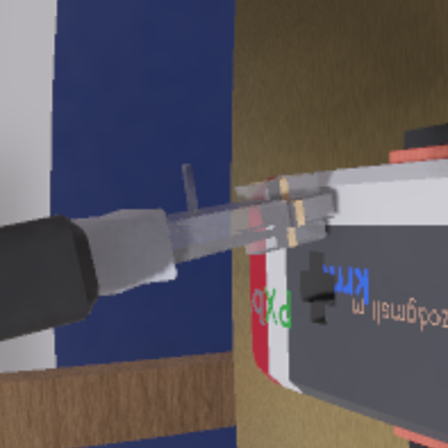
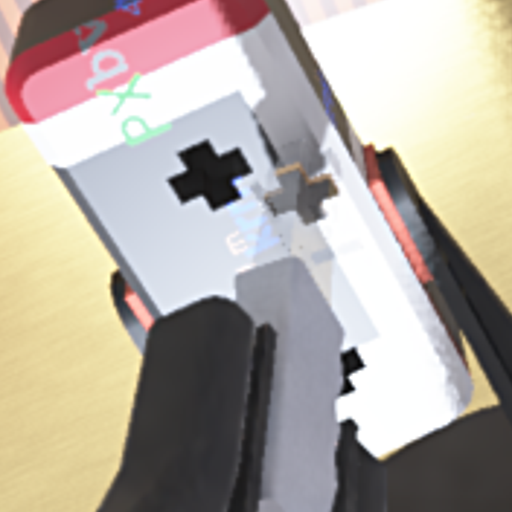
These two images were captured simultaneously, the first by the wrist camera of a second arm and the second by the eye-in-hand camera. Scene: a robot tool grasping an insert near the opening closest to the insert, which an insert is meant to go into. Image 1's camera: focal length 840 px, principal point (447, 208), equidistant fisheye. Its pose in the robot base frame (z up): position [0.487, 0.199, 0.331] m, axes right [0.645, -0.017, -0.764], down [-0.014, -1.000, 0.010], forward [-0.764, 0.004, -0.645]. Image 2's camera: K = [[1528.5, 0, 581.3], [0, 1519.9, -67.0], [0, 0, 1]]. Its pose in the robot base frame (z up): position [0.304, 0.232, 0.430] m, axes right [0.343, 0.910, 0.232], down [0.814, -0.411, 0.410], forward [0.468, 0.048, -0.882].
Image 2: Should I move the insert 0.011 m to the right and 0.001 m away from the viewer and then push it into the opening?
No. That move goes the wrong way. Tilt the insert's rear end 7 degrees to the right and 9 degrees toward the viewer, pivoting on its tip. Shift the insert 0.011 m to the left and 0.001 m away from the viewer. Then push it straight in.

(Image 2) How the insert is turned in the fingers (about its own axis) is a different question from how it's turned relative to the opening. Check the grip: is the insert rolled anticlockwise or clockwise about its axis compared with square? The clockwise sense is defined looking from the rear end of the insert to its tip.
Clockwise

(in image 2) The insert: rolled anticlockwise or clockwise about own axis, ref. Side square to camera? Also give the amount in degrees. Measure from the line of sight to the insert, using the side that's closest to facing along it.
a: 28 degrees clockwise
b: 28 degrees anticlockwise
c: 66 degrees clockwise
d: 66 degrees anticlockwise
b
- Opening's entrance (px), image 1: (317, 287)
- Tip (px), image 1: (315, 205)
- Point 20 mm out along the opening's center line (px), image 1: (167, 296)
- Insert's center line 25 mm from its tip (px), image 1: (127, 246)
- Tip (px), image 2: (304, 166)
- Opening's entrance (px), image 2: (210, 175)
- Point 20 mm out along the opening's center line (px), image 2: (210, 274)
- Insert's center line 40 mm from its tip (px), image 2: (277, 439)
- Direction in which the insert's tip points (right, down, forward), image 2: [-0.09, -0.51, 0.85]
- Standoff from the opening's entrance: 0.002 m
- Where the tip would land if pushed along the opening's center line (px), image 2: (304, 158)
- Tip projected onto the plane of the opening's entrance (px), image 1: (327, 205)
